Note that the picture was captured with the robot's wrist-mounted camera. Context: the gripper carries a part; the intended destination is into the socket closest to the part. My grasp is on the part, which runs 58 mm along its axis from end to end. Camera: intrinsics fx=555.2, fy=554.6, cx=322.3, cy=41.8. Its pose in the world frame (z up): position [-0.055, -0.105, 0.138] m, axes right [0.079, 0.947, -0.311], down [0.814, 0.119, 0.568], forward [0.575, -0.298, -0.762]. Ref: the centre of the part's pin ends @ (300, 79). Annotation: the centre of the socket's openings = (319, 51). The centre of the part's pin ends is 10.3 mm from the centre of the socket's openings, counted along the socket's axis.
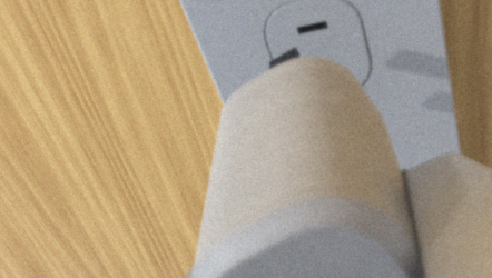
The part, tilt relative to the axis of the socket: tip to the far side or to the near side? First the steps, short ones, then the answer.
If it were straight, the part would be seen about 36° from end-on
It's seen about 28° from end-on
Its tail end leans 36 - 28 = 8° to the near side, so its tip points to the far side
Answer: Far side
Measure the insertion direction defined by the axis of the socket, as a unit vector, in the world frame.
[0.06, -0.34, -0.94]
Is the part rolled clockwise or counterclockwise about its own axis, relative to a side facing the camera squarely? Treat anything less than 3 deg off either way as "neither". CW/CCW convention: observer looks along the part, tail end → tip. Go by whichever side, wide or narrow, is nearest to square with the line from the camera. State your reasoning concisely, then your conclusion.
Across its tip, its midline runs from (287, 86) to (313, 71)
Square to the camera, that would run from (285, 80) to (315, 77)
So it's rolled about 28° counterclockwise
Answer: Counterclockwise
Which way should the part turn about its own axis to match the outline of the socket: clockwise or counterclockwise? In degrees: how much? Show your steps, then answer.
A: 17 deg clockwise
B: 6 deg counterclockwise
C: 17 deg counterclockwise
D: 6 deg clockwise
Across its tip, its midline runs from (287, 86) to (313, 71)
Matched to the socket, that would run from (286, 82) to (315, 75)
So it's rolled about 17° counterclockwise
Answer: A
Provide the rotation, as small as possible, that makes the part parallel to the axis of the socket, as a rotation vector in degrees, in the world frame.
[4, 7, -2]
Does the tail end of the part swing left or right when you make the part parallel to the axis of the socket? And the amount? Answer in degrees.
Left, 3 deg
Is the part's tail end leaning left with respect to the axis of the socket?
No
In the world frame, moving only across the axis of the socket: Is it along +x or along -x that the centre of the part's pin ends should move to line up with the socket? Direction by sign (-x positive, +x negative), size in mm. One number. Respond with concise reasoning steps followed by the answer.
Move right ≈ 4.1 mm, along [0.09, 0.94, -0.33]
Move to the far side ≈ -0.3 mm, along [0.99, -0.06, 0.08]
x: 4.1 × 0.09 + -0.3 × 0.99 = 0.1 mm
Answer: -0.1
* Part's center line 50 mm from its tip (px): (315, 260)
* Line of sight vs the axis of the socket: 33 deg
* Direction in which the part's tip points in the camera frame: [-0.08, -0.41, 0.91]
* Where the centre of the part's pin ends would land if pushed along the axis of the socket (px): (301, 52)
